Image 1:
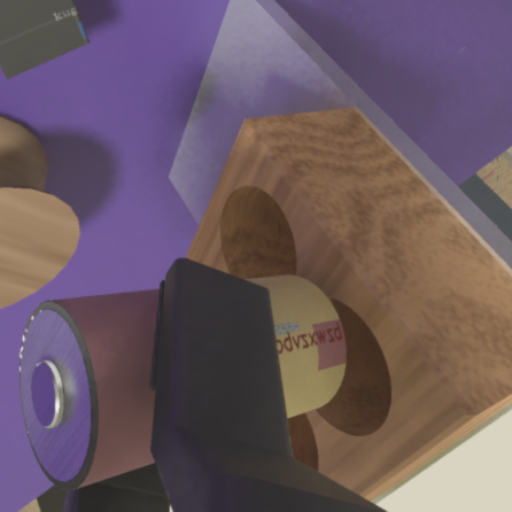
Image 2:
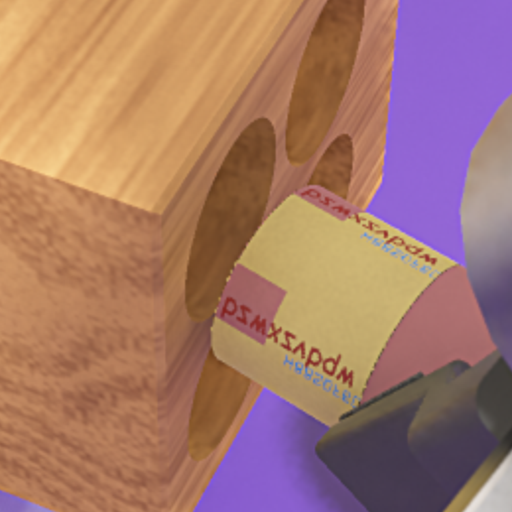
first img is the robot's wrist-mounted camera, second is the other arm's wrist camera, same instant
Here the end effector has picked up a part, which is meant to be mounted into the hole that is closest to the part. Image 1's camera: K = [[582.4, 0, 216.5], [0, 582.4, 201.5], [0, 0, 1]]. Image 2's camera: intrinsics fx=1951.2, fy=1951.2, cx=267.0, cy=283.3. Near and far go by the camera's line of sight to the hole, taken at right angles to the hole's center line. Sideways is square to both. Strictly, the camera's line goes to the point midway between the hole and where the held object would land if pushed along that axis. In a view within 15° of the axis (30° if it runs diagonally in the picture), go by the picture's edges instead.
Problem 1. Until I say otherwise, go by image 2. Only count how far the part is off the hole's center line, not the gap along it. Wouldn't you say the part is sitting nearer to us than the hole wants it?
No

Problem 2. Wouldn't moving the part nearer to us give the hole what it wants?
Yes

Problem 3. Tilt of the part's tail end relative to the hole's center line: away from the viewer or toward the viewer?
toward

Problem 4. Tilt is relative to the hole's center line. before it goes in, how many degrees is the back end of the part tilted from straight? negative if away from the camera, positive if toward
+5°

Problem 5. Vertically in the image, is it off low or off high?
Low

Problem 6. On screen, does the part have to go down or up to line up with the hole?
Up
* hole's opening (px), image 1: (334, 364)
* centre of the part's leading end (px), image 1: (294, 341)
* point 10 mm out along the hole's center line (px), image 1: (296, 381)
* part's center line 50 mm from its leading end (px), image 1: (51, 393)
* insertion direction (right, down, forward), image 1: [0.83, -0.16, 0.54]
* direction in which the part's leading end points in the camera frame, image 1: [0.77, 0.01, 0.64]
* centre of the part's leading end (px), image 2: (268, 272)
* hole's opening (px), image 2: (232, 220)
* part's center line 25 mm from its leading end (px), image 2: (430, 367)
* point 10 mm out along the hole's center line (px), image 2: (303, 245)
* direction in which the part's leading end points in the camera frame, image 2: [-0.81, -0.48, 0.34]
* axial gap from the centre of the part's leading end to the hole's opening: 5.4 mm
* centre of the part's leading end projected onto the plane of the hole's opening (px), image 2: (231, 259)
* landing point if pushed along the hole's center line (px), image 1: (314, 333)

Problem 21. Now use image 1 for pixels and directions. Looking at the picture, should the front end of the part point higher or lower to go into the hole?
higher

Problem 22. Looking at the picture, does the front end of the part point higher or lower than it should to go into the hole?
lower
